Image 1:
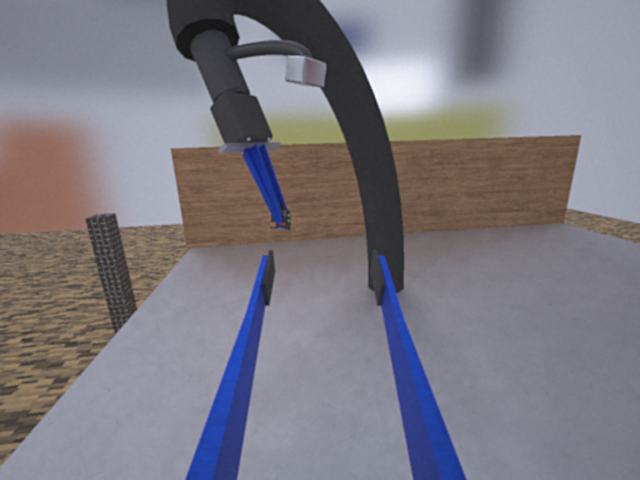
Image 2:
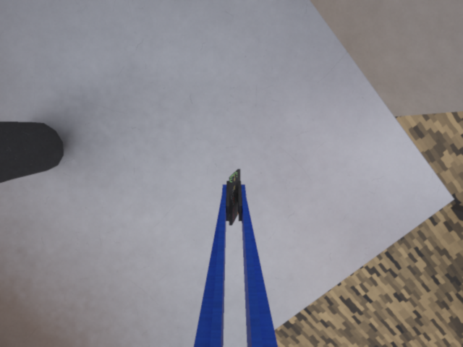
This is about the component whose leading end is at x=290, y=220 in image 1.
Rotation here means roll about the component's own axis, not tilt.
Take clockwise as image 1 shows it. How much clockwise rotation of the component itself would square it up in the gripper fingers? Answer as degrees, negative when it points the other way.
-14
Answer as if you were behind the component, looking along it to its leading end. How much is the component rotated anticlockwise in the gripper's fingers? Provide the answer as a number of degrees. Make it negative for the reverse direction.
14
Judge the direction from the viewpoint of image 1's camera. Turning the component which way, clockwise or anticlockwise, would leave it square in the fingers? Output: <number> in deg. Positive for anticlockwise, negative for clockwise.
14
